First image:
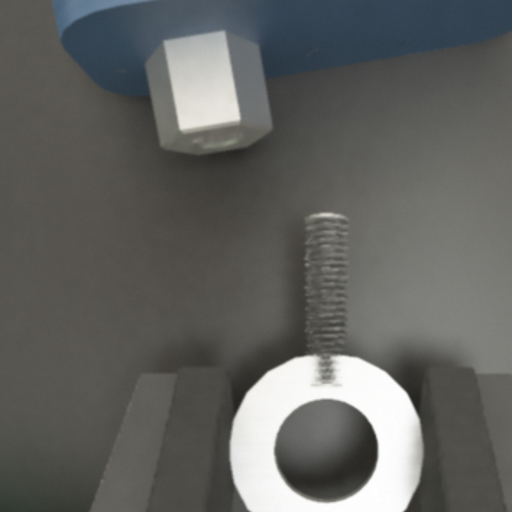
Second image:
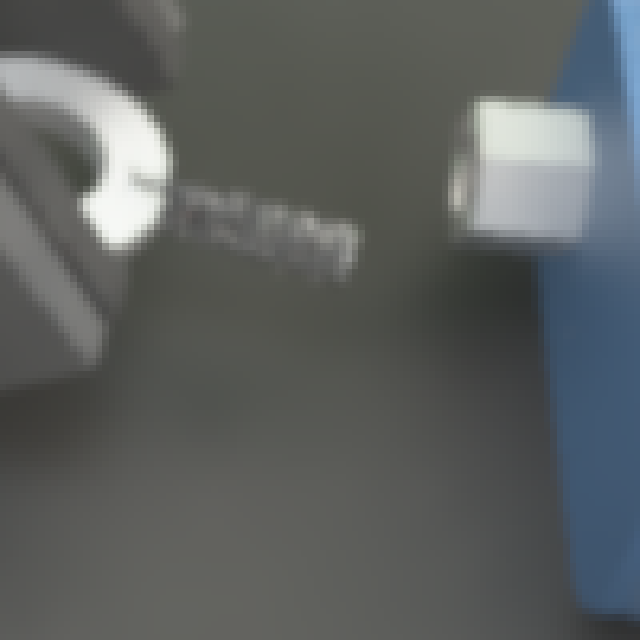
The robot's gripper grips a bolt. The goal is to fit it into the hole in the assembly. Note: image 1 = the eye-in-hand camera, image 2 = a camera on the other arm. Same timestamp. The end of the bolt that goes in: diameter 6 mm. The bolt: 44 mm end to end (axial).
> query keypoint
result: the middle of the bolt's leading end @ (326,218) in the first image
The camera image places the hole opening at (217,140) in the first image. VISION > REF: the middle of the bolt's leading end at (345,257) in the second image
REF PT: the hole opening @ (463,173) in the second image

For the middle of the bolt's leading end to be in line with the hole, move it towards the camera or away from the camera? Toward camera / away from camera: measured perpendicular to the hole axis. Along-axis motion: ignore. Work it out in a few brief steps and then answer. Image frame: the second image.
The second image: leading end at (345,257), hole at (463,173)
The first image: leading end at (326,218), hole at (217,140)
Let g be the gap along the axis, d the offset away from the second image's camera, and s the offset downward in the second image
s ≈ 9.1 mm
In the second image it looks 9.9 mm out along the axis: 0.98 g + 0.21 d = 9.9
In the first image it looks 12.4 mm across the axis (right is positive): -0.63 d + 0.78 s = 12.4
Solving: g = 11.9 mm, d = -8.4 mm
Final answer: away
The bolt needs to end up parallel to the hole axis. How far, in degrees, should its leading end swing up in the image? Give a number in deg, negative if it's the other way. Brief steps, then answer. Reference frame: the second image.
Leading end at (345,257)
20 mm back along its center line: (143,197)
If it were straight, that would be at (135,237)
The difference has a component of 40.5 px up in the image
At about 10.5 px/mm, that's 40.5 / 10.5 = 3.9 mm
Its back end leans asin(3.9 / 20) = 11° that way, so its leading end points down in the image
Final answer: 11
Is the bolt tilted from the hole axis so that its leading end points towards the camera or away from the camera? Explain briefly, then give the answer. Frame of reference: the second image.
If it were straight, the bolt would be seen about 80° from end-on
It's seen about 82° from end-on
Its back end leans 82 - 80 = 2° away from the camera, so its leading end points towards the camera
Final answer: towards
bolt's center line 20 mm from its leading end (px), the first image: (326,368)
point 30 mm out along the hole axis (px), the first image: (258,367)
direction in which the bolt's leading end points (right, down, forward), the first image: [0.00, -1.00, -0.04]
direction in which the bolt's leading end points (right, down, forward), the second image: [0.96, 0.29, -0.05]
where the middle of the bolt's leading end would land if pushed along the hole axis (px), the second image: (471,269)
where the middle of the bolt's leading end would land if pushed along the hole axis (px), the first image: (311,125)
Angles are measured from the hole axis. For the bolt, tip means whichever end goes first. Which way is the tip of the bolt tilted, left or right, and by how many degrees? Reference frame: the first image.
Right, 10 degrees
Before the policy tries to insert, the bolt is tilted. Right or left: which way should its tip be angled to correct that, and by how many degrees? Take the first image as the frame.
Left, 10 degrees
